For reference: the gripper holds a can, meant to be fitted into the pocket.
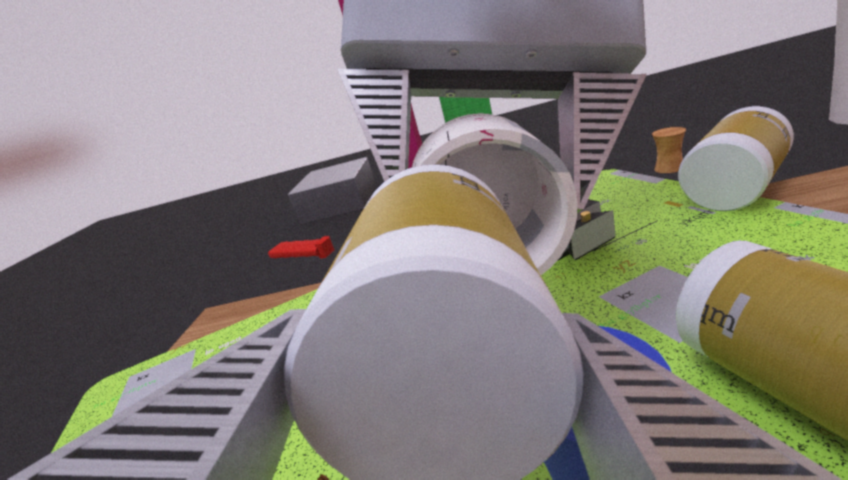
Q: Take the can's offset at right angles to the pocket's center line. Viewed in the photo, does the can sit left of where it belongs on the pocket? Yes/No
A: Yes
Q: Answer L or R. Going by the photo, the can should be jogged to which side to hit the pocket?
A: R
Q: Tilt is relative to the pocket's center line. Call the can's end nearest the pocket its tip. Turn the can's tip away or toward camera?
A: toward
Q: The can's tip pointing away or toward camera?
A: away
